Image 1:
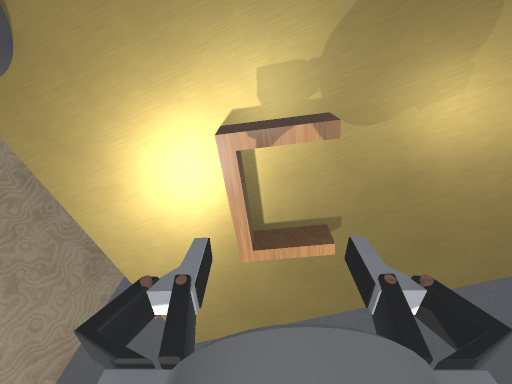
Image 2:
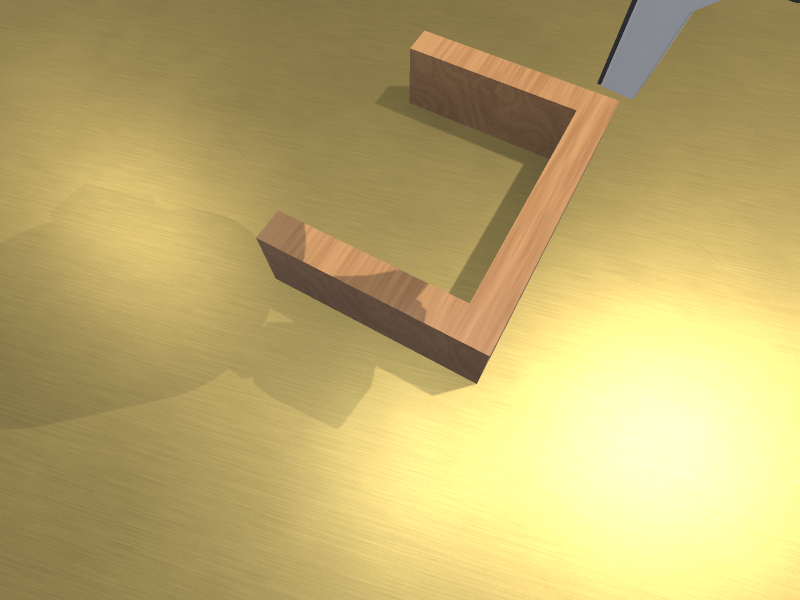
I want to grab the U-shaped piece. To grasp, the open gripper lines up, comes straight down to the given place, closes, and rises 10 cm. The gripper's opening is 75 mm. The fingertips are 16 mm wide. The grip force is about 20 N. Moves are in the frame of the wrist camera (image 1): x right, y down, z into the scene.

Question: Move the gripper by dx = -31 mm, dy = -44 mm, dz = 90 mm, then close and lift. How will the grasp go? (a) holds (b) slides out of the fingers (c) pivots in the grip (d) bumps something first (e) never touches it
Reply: a
